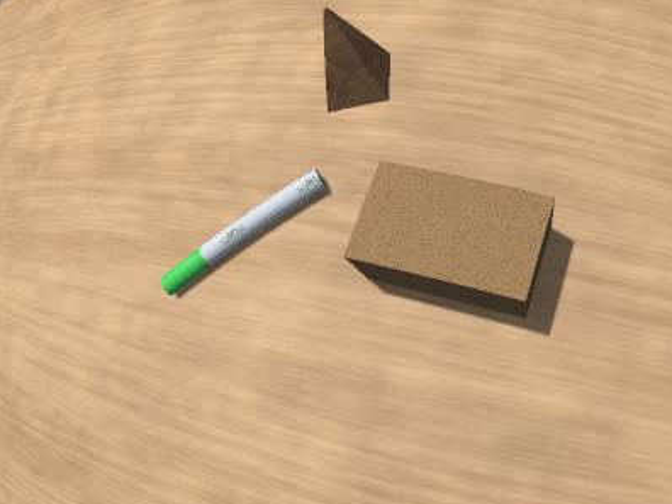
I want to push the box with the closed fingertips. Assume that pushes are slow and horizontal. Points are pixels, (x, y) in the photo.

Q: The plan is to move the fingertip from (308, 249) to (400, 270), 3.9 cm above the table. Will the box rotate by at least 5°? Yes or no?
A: Yes
